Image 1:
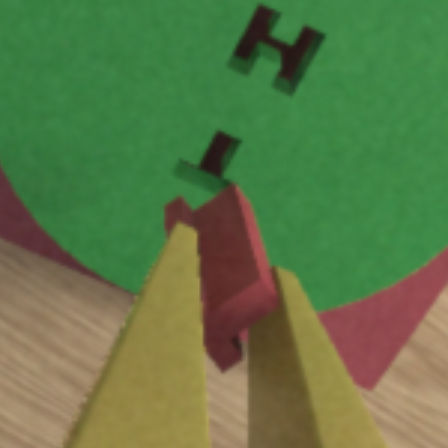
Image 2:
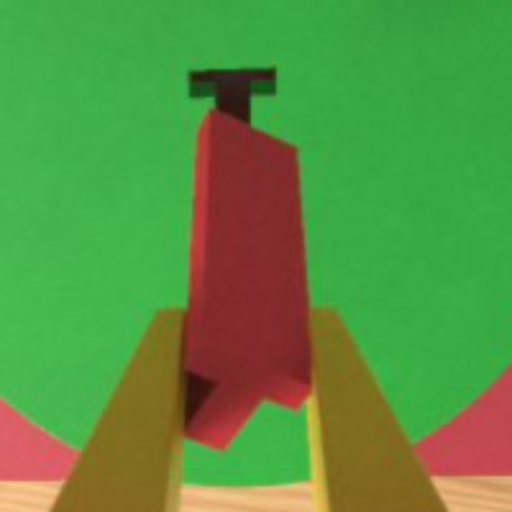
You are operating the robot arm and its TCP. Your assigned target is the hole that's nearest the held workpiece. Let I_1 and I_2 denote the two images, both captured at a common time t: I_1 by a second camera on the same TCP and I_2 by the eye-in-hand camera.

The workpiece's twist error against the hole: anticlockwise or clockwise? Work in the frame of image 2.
The twist error is clockwise.

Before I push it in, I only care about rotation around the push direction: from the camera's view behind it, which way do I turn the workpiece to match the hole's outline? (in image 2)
Counterclockwise

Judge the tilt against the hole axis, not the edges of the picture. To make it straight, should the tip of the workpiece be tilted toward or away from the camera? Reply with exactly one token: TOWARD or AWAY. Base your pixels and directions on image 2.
AWAY

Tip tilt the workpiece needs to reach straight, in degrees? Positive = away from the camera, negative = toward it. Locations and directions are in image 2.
+11°

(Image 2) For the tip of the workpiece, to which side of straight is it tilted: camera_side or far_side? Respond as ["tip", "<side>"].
["tip", "camera_side"]
